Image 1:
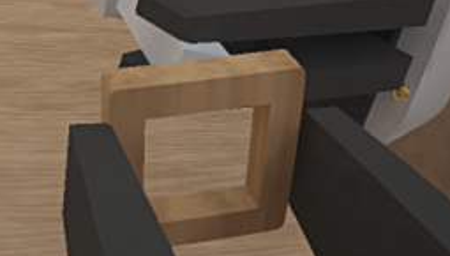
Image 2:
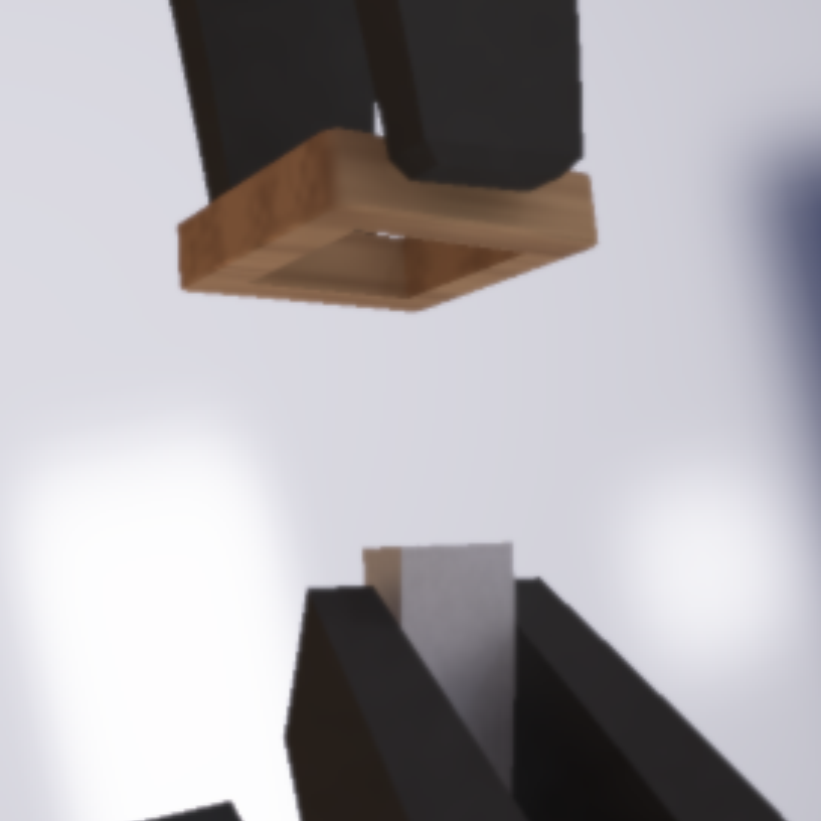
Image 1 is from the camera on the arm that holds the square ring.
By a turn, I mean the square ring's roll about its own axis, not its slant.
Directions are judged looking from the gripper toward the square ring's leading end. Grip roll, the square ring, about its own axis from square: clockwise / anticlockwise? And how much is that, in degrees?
5° anticlockwise
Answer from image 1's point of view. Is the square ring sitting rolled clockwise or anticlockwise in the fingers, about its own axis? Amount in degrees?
5° anticlockwise
